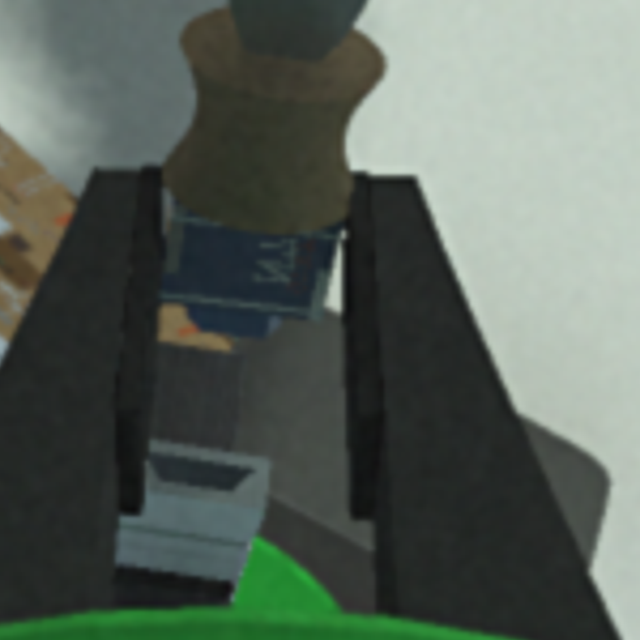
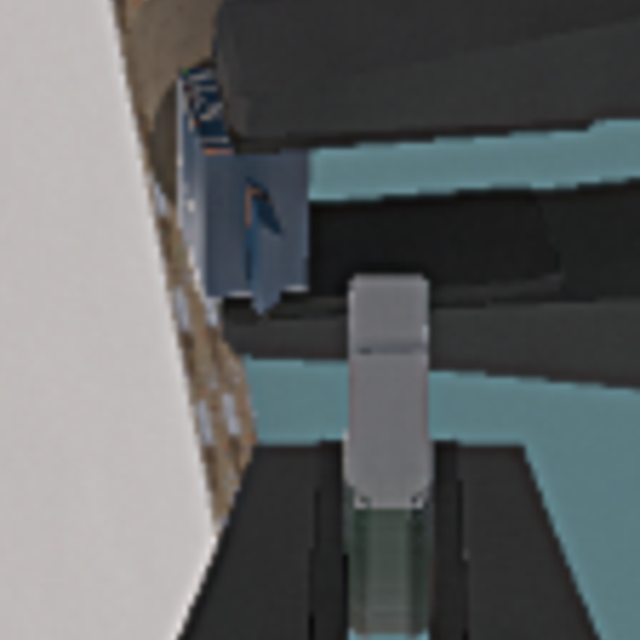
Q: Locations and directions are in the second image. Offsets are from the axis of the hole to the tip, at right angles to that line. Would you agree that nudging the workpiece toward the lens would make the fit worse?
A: No
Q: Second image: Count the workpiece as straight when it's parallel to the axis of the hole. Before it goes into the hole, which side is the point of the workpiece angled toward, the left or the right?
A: It's angled toward the right.
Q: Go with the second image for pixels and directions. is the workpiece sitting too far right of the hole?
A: no
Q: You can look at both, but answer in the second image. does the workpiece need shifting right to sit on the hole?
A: yes
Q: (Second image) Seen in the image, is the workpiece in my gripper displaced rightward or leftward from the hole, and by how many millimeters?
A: Leftward, 9 mm
